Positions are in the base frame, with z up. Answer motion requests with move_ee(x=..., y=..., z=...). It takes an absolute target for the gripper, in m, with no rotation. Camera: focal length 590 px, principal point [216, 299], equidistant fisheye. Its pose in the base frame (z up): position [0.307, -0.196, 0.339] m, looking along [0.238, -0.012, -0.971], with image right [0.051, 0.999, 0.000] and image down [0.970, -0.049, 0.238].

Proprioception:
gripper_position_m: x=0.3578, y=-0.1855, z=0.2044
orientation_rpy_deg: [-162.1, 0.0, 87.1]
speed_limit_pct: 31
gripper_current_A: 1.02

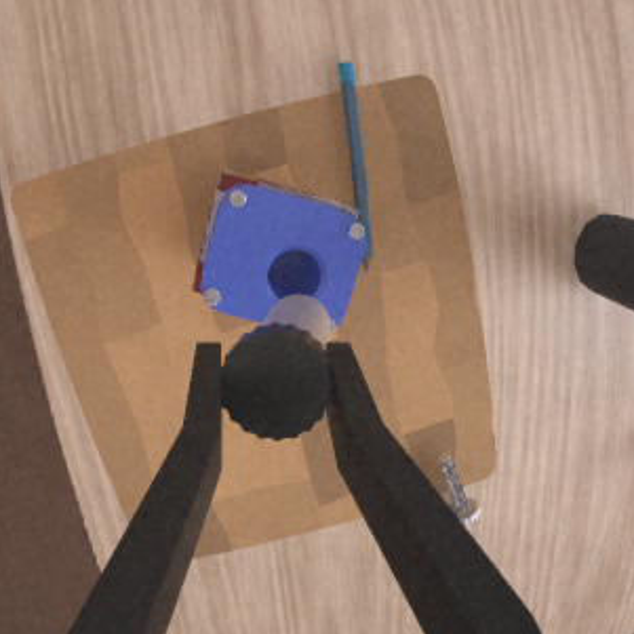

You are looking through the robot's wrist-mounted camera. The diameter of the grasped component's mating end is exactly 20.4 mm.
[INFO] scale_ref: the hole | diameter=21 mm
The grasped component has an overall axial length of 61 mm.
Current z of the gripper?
0.2044 m

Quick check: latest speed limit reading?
31%

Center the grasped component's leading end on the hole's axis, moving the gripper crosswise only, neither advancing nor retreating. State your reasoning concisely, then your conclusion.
Now at x=0.3578, y=-0.1855, z=0.2044
Move by x=-0.0068, y=0.0043, z=0.0000
x: 0.3578 - 0.0068 = 0.3510
y: -0.1855 + 0.0043 = -0.1812
z: 0.2044 + 0.0000 = 0.2044
So: move_ee(x=0.3510, y=-0.1812, z=0.2044)
